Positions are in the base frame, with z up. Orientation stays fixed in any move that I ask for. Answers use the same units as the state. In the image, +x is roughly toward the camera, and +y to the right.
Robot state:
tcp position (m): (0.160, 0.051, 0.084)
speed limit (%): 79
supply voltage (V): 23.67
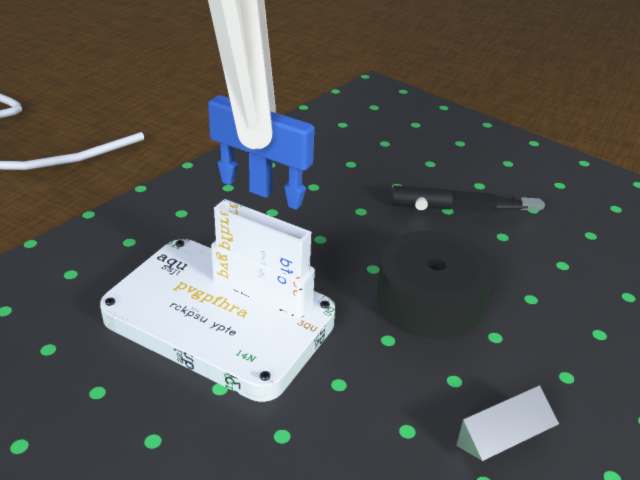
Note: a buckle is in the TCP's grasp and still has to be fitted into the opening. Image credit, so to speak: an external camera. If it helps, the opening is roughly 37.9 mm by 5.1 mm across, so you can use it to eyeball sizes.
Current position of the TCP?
(0.160, 0.051, 0.084)
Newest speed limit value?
79%
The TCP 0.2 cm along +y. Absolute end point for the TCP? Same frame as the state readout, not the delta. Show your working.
Now at (0.160, 0.051, 0.084)
Move by (0.000, 0.002, 0.000)
x: 0.160 + 0.000 = 0.160
y: 0.051 + 0.002 = 0.053
z: 0.084 + 0.000 = 0.084
Answer: (0.160, 0.053, 0.084)
